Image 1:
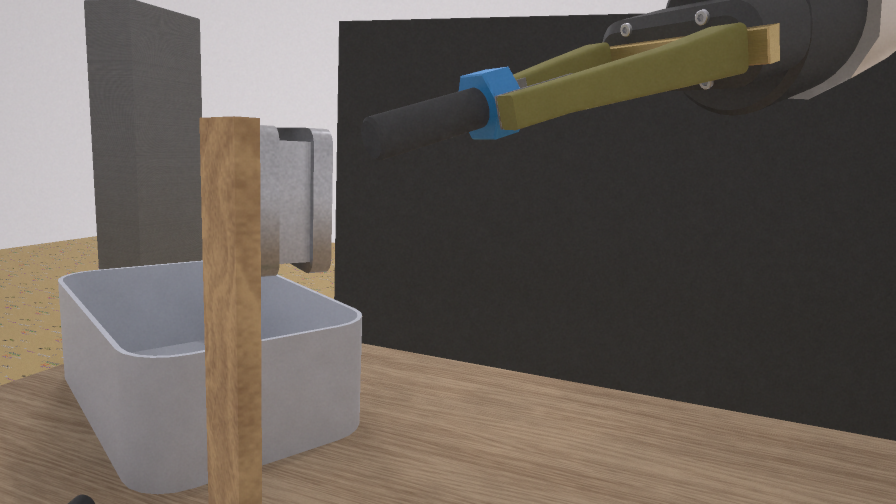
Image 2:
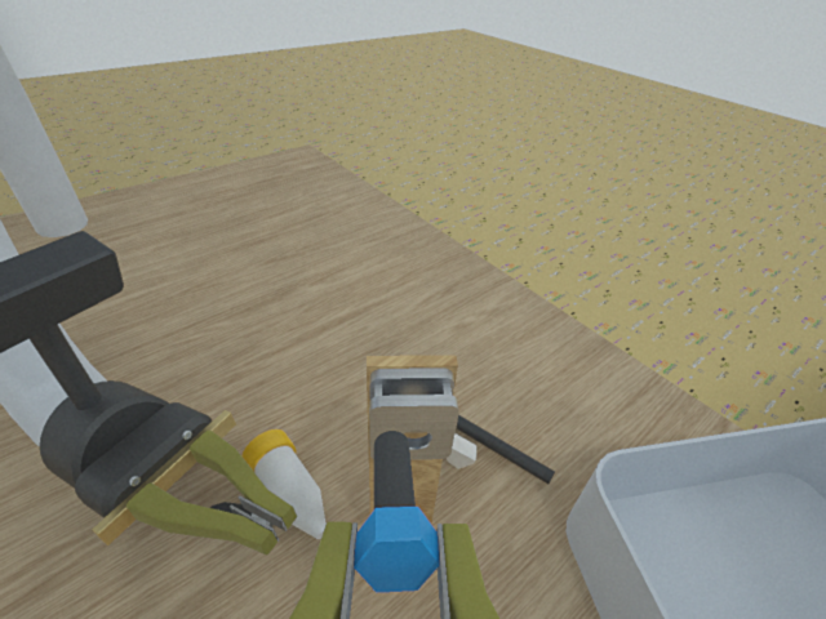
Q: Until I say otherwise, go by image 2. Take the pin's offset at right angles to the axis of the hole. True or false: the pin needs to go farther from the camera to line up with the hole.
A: True
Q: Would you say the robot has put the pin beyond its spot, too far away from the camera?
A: No
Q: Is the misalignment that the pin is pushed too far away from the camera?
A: No
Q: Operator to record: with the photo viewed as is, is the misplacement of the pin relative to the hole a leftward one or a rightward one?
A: Leftward
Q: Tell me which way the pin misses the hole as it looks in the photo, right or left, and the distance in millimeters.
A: Left, 9 millimeters
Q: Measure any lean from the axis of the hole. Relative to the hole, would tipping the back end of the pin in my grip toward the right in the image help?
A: No
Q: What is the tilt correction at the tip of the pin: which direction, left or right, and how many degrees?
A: Right, 2°
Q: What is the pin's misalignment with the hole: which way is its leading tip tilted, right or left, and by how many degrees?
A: Left, 2 degrees
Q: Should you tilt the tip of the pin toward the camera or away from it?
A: toward
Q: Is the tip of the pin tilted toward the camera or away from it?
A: away
